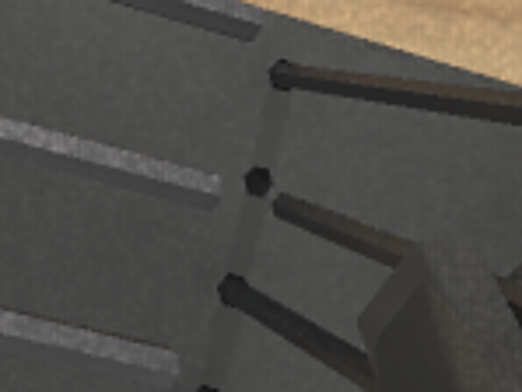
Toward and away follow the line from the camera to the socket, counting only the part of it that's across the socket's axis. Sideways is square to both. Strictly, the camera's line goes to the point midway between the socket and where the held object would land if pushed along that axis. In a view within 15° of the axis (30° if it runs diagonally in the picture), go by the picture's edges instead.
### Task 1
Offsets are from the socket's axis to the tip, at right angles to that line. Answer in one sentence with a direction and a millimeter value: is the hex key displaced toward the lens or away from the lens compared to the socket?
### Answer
It is displaced 4.1 mm toward the lens.

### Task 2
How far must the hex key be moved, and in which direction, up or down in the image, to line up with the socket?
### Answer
1.8 mm up

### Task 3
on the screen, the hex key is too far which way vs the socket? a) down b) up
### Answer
a

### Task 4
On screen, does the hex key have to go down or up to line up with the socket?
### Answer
Up
